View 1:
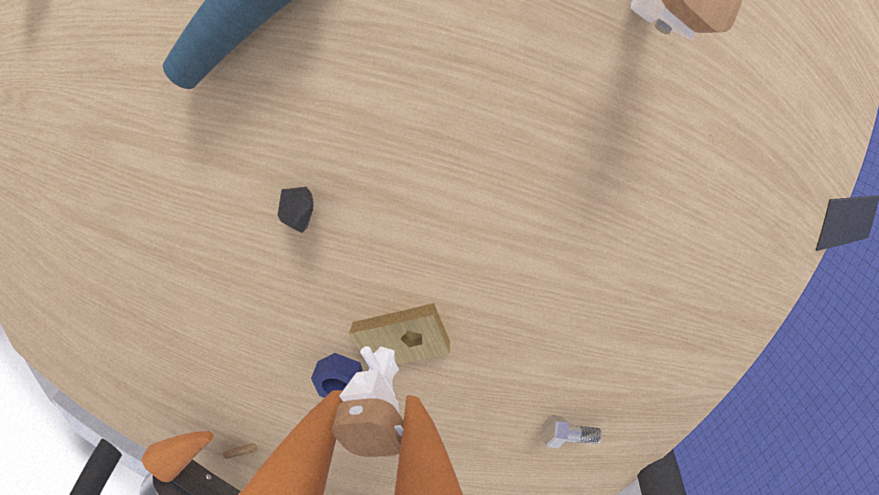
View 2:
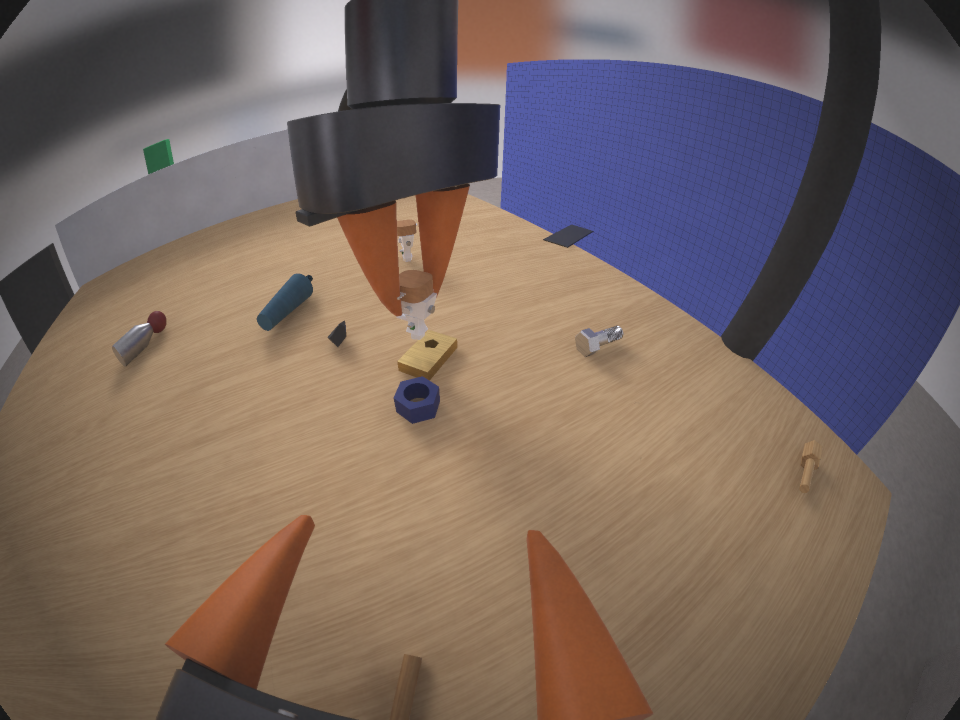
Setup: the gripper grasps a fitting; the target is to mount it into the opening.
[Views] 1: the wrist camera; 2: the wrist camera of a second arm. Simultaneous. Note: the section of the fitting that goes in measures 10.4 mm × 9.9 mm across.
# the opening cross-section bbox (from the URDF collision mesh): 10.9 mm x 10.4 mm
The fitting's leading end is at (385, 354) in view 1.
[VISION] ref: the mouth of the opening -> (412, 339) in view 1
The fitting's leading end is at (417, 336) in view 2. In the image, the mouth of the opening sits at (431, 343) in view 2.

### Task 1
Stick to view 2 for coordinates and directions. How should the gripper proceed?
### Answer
Shift the fitting 9.6 mm right and 5.6 mm away from the camera. Then slide it straight in.
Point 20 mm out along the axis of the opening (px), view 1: (408, 370)
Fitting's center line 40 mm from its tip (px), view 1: (369, 428)
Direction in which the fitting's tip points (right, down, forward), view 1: [0.04, -0.44, 0.90]
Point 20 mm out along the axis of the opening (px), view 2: (429, 321)
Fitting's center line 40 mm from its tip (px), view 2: (412, 286)
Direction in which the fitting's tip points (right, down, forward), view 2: [-0.02, 0.74, 0.67]
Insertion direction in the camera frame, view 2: [-0.02, 0.74, 0.67]
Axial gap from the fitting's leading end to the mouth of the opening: 12.1 mm
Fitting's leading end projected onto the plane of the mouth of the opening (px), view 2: (418, 349)
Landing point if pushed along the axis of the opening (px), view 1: (388, 336)
